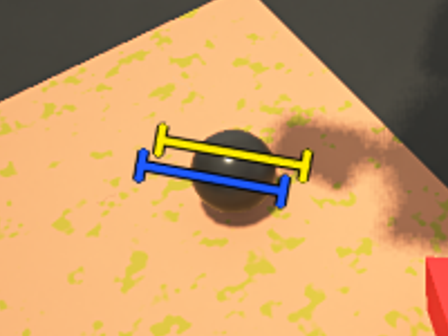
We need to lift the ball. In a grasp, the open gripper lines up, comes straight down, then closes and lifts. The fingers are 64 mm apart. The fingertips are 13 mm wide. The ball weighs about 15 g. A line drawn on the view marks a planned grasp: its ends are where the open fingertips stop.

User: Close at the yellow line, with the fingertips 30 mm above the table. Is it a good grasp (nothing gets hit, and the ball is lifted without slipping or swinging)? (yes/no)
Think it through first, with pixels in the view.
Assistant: Open fingertips: (160, 140) and (305, 165)
Way in: clear.
The fingers overlap it by 6 mm from their tips.
They meet a corner or a slope.
That's too steep for friction to hold.
Answer: no
